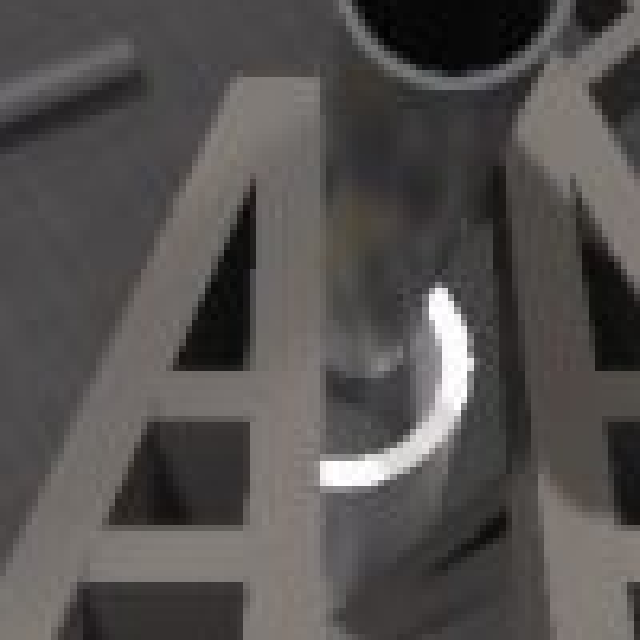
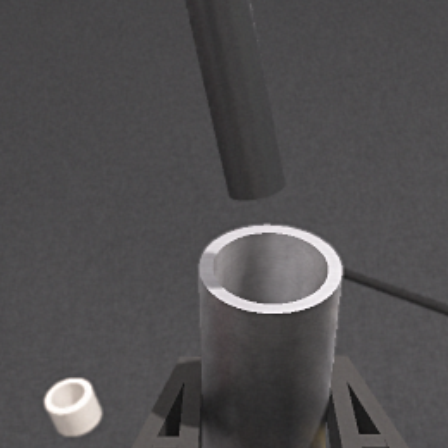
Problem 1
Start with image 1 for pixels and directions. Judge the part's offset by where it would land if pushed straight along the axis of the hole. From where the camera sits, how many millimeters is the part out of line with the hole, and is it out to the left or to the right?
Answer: 1.2 mm, to the right
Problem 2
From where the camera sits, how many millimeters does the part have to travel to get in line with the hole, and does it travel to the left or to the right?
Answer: 1.2 mm, to the left
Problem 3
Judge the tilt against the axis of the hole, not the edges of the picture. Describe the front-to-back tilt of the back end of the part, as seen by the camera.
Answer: Leaning toward the camera
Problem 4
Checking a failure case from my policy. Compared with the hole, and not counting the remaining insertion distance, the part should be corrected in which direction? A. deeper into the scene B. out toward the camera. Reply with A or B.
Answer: A
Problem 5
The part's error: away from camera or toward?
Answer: Toward the camera.
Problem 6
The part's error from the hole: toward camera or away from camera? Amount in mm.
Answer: Toward camera, 2.0 mm.
